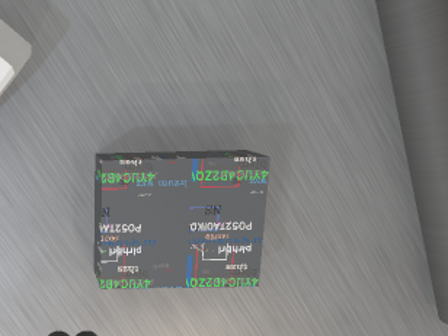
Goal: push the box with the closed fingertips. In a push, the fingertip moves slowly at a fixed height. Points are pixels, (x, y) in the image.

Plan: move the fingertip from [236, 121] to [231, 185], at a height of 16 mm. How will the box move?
It slides, and turns clockwise by about 15° (seen from above).
